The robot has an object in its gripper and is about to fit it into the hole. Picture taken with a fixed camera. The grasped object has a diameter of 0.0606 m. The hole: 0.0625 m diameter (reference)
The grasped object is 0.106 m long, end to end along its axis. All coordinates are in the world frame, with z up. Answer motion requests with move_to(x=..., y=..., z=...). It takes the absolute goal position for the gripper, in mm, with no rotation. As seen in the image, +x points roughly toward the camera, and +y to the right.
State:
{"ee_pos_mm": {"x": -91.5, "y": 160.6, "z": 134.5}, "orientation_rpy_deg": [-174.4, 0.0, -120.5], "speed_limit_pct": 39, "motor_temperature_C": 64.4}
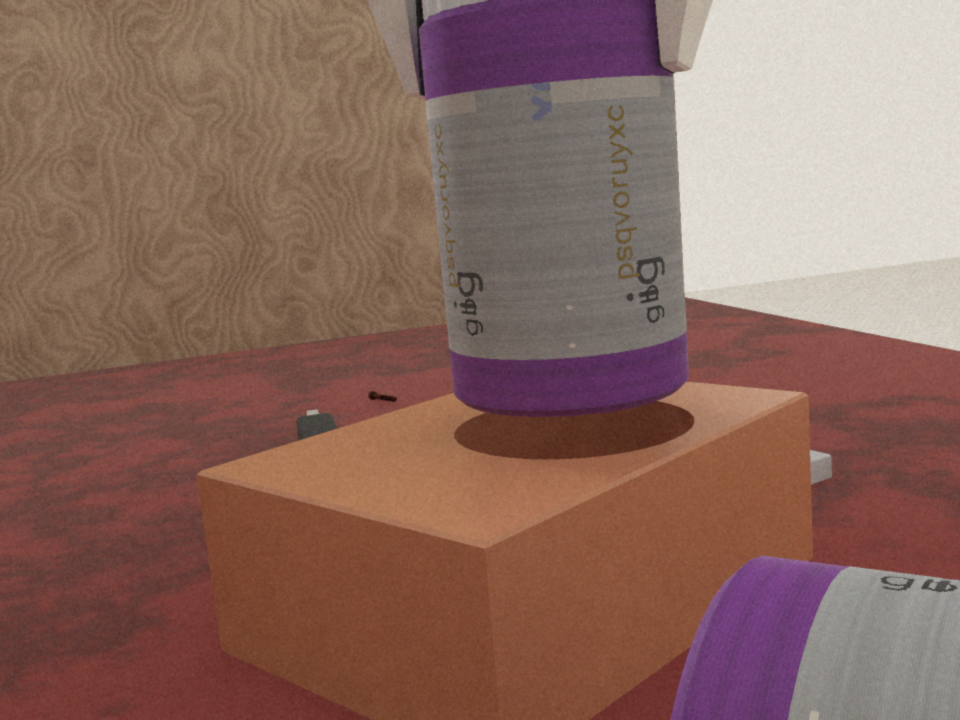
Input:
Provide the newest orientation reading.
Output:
[-174.4, 0.0, -120.5]

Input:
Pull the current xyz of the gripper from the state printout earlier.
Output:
{"x": -91.5, "y": 160.6, "z": 134.5}

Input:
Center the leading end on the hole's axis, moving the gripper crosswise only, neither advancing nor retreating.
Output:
move_to(x=-91.5, y=160.6, z=134.5)

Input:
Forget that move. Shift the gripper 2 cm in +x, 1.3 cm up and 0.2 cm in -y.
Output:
move_to(x=-71.5, y=158.6, z=147.5)
